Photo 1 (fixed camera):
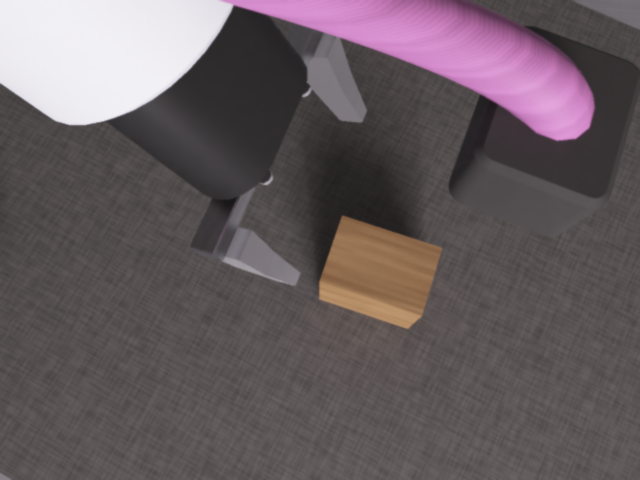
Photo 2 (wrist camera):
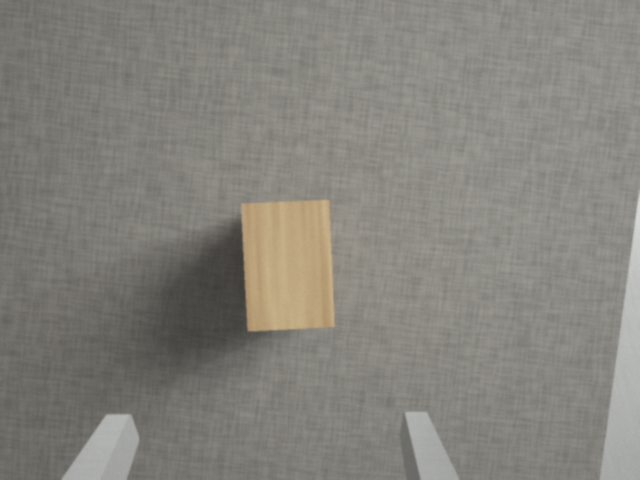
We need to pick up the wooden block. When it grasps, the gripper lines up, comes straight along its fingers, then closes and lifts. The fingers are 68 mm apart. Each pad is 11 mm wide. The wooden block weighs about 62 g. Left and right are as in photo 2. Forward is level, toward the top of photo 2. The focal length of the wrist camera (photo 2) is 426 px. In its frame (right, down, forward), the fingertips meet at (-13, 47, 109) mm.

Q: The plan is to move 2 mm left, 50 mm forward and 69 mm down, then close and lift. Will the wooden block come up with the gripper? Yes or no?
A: No

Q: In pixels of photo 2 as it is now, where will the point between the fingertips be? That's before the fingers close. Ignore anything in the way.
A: (279, 225)

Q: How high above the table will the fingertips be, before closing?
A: 55 mm
